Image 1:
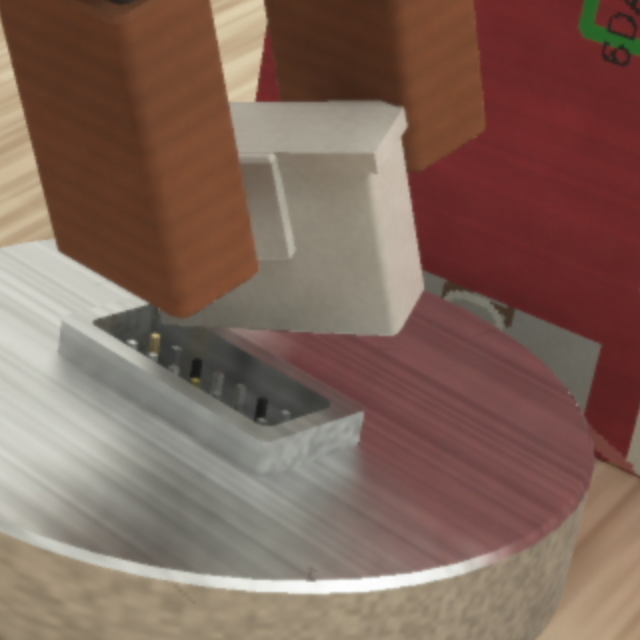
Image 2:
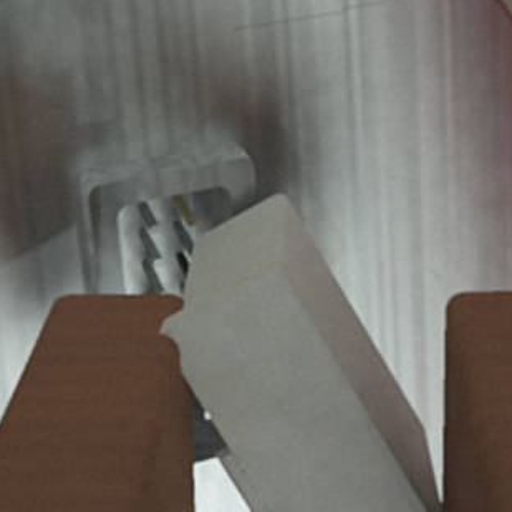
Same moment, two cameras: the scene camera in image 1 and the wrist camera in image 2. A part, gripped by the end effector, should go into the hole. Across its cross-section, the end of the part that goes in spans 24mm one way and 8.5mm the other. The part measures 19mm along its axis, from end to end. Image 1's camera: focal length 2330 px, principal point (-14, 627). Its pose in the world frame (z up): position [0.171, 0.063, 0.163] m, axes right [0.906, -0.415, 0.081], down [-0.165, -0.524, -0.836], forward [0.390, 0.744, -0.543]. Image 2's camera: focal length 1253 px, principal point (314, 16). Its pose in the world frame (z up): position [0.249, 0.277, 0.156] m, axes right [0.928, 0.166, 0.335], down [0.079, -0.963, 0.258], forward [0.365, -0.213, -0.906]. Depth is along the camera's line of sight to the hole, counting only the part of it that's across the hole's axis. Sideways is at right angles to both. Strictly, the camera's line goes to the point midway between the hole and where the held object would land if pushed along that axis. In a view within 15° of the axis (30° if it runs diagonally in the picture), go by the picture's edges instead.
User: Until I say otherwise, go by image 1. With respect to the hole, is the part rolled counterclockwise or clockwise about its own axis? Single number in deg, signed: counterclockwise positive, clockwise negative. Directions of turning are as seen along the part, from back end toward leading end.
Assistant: 24.9

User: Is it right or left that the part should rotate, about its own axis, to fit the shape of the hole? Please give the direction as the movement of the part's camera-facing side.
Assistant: left

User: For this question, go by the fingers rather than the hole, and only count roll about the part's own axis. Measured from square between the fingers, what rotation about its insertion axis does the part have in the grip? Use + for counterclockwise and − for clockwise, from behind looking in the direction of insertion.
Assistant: 29.0°

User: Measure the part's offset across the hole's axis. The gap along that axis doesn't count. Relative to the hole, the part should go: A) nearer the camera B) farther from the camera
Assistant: A

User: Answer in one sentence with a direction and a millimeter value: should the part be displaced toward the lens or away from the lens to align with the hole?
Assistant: It should be displaced 6.4 mm toward the lens.

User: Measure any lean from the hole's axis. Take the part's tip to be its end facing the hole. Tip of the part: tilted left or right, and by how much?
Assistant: Right by 17.6°

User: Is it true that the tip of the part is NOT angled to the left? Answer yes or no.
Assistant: yes

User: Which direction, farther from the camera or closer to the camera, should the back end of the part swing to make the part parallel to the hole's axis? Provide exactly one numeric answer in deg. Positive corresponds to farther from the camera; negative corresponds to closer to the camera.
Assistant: 8.3
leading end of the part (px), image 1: (291, 307)
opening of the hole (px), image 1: (209, 362)
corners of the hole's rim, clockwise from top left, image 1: (87, 321), (158, 301), (337, 404), (265, 428)
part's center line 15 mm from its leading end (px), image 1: (263, 167)
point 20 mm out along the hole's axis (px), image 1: (239, 159)
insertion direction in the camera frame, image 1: [-0.08, 0.84, 0.54]
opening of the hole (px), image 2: (187, 333)
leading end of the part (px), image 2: (311, 338)
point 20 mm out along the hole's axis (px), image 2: (260, 479)
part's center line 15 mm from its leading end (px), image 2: (315, 429)
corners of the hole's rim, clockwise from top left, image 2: (116, 206), (230, 184), (252, 448), (146, 476)
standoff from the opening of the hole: 3.8 mm
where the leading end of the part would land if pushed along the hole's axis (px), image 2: (296, 315)
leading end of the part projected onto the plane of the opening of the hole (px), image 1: (285, 343)
